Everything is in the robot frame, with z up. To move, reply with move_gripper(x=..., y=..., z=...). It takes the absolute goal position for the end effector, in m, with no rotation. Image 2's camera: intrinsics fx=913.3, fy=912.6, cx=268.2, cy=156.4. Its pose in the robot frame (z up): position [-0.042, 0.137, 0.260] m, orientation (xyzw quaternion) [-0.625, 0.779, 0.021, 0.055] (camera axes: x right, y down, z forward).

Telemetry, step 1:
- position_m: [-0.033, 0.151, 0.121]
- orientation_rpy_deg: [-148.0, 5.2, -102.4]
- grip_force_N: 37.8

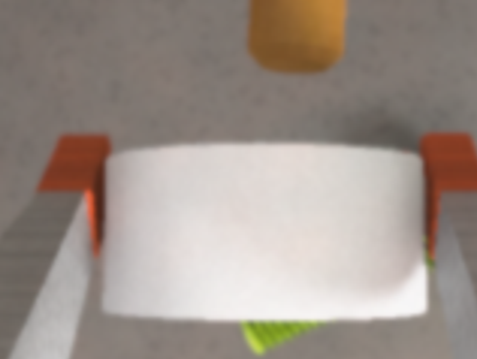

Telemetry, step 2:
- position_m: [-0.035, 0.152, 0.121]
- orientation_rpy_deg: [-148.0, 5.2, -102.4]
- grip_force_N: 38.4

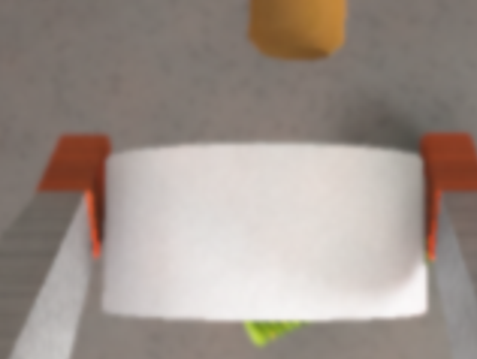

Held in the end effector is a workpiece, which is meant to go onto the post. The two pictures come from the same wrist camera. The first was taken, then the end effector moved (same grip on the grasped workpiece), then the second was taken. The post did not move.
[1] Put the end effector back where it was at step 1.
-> move_gripper(x=-0.033, y=0.151, z=0.121)
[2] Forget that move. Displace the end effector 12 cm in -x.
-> move_gripper(x=-0.155, y=0.152, z=0.121)
